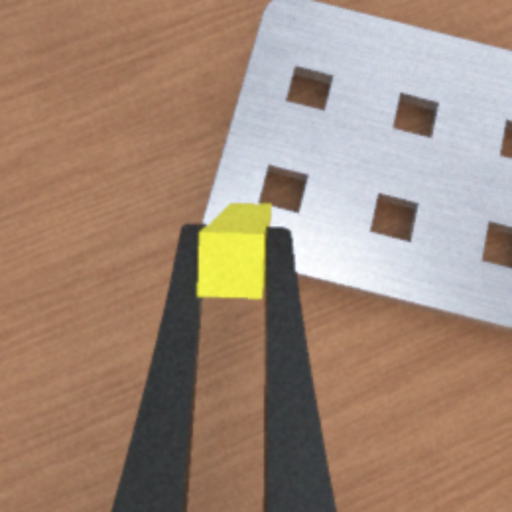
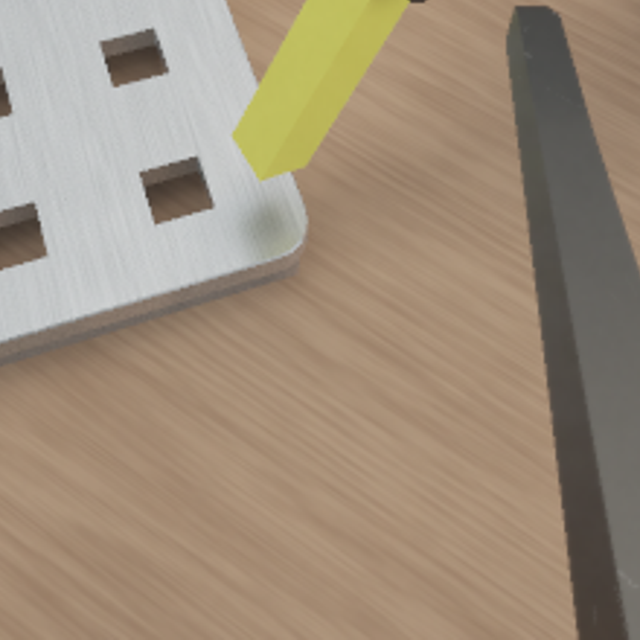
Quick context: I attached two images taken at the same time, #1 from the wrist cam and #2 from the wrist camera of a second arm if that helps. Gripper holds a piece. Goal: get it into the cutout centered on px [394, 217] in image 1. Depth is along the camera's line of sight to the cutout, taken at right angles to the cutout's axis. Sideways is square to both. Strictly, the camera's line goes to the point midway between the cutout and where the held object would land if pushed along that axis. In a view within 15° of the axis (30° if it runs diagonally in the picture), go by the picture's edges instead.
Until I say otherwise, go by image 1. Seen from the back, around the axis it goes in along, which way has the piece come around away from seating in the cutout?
Counterclockwise

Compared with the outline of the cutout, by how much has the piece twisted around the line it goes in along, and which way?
Anticlockwise, 13°.

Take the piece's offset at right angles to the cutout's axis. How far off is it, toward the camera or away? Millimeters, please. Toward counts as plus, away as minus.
+25.0 mm

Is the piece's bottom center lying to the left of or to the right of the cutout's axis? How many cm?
left, 3.63 cm

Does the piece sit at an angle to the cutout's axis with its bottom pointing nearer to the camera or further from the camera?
further

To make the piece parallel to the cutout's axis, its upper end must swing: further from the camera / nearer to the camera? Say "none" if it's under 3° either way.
further
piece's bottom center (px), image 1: (250, 223)
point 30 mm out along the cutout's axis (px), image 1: (418, 187)
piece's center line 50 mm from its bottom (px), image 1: (239, 247)
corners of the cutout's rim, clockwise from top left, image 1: (378, 192), (419, 202), (411, 242), (369, 231)
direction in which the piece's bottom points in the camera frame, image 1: [0.01, -0.06, 1.00]
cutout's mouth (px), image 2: (134, 57)
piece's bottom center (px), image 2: (268, 151)
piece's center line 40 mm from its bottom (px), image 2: (347, 18)
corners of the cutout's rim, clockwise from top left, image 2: (98, 41), (154, 27), (169, 72), (112, 88)
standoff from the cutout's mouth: 1.63 cm
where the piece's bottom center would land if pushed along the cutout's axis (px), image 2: (266, 191)
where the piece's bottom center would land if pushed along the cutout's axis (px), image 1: (248, 238)
